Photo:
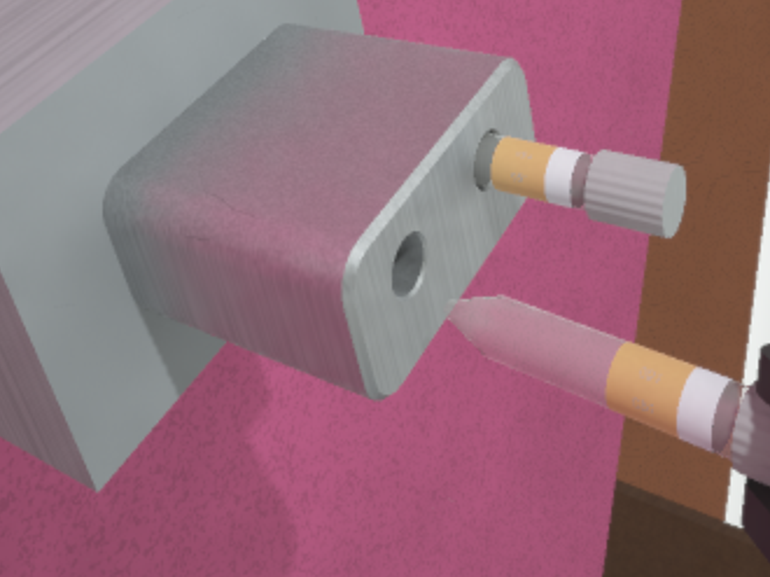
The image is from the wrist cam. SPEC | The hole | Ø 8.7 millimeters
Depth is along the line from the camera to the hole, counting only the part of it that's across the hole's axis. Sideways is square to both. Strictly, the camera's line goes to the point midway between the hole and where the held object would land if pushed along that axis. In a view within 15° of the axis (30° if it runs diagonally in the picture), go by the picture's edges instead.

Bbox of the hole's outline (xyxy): [393, 234, 426, 298]
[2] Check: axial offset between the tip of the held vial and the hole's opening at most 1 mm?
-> No
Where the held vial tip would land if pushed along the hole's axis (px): (411, 295)
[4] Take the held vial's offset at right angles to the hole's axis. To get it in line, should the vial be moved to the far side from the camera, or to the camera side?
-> To the camera side, 2.5 mm.
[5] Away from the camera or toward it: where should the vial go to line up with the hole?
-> Toward it
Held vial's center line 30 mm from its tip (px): (667, 394)
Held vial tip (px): (448, 308)
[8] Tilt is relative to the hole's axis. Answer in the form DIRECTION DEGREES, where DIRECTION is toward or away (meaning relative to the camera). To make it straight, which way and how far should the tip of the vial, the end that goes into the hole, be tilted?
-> toward 4
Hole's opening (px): (410, 266)
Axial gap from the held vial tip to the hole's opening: 5.8 mm
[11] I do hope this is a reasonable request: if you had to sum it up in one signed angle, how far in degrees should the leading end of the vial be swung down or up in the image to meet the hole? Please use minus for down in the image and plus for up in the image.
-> -3°
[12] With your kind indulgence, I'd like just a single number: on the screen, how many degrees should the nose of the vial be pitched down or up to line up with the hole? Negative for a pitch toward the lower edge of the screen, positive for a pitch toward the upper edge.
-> -3°
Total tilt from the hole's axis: 5 deg
